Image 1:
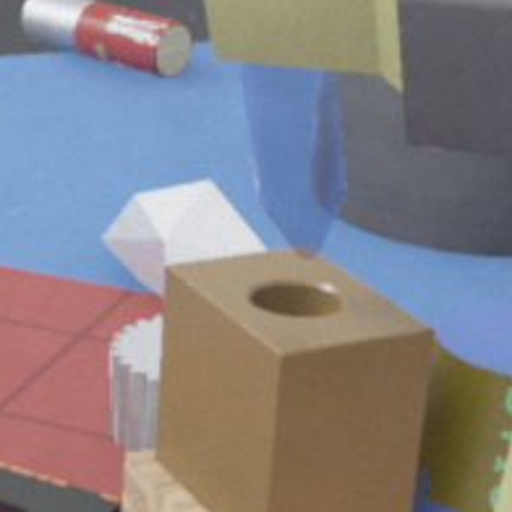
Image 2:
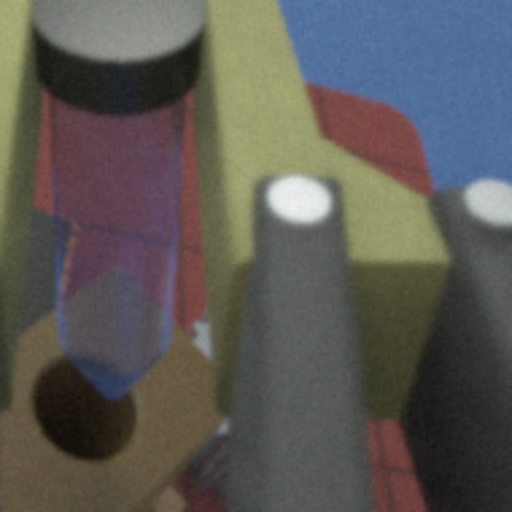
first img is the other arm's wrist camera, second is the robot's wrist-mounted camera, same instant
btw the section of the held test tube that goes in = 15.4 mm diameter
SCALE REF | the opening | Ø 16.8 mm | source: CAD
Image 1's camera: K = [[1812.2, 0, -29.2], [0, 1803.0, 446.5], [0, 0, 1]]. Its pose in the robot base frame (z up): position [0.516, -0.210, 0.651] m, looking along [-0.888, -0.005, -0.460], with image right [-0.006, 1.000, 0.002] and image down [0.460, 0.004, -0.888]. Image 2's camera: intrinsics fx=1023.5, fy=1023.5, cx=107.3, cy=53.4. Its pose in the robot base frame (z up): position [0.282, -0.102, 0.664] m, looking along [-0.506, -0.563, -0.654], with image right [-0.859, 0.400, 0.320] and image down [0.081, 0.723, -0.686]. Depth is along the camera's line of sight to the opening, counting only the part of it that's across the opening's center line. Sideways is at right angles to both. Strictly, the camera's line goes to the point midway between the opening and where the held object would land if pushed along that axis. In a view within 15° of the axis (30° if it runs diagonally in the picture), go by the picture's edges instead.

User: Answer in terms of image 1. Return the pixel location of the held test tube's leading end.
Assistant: (308, 253)

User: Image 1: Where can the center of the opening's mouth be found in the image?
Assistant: (296, 297)

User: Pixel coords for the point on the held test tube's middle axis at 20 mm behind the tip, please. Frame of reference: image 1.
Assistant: (297, 161)

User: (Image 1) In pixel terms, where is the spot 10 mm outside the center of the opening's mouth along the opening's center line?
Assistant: (301, 246)

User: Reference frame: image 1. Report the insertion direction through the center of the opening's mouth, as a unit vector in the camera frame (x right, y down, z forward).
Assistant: [0.00, 0.89, 0.46]

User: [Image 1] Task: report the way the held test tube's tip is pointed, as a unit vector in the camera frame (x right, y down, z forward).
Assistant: [0.22, 0.73, 0.65]

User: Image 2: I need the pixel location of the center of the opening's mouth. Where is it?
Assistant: (87, 405)

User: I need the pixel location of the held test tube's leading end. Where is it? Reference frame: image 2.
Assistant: (113, 387)

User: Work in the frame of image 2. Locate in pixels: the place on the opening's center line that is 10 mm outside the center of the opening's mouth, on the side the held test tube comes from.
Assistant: (108, 374)

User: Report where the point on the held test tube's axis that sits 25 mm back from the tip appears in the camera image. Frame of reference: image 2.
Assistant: (115, 277)

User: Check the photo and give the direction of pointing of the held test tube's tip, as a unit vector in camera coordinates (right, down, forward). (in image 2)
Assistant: [0.00, 0.78, 0.62]

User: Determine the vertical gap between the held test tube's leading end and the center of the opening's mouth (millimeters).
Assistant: 8.4

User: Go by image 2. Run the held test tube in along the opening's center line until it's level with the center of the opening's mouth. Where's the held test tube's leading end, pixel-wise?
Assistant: (95, 413)

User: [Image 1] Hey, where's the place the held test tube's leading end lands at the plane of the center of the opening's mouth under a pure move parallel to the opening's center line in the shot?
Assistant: (304, 296)

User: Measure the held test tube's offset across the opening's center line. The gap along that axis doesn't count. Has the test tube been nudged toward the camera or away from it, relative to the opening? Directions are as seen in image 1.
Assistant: Away from it

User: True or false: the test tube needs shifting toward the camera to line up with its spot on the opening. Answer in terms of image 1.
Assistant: True

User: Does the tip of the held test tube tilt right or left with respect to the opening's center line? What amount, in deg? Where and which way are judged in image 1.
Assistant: 10° right

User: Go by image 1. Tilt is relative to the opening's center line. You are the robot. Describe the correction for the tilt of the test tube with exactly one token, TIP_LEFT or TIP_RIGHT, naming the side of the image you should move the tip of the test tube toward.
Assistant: TIP_LEFT

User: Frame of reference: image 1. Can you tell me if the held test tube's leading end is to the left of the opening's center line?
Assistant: No

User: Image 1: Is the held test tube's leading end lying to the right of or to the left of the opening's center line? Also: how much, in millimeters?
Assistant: 1.4 mm right

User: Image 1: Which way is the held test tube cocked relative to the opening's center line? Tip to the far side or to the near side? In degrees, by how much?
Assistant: 17° to the far side

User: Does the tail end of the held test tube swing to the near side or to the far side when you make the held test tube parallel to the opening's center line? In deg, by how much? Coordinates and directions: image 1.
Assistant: 17° to the far side
